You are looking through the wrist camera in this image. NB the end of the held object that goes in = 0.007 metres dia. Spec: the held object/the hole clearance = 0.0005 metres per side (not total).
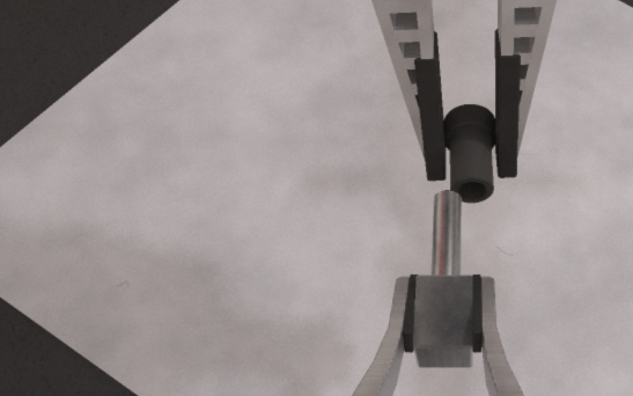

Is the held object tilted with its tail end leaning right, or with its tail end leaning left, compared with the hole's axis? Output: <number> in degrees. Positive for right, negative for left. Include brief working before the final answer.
Tip at (447, 196)
30 mm back along its center line: (445, 305)
If it were straight, that would be at (449, 304)
The difference has a component of 4.0 px left
At about 4.41 px/mm, that's 4.0 / 4.41 = 0.9 mm
Its tail end leans asin(0.9 / 30) = 2° that way, so its tip points right
Final answer: -2
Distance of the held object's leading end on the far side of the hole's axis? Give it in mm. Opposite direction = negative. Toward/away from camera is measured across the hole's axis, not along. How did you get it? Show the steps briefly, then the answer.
Tip at (447, 196), hole at (472, 191)
Gap along the axis ≈ 4.9 mm
Pushed straight in, it lands at (447, 181)
Its miss has a component of 10.7 px towards the camera
Scale that way ≈ 2.38 px/mm
Offset = 10.7 / 2.38 = 4.5 mm
Final answer: -4.5
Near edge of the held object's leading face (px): (447, 190)
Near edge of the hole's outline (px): (472, 181)
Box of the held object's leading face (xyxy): [436, 190, 459, 203]
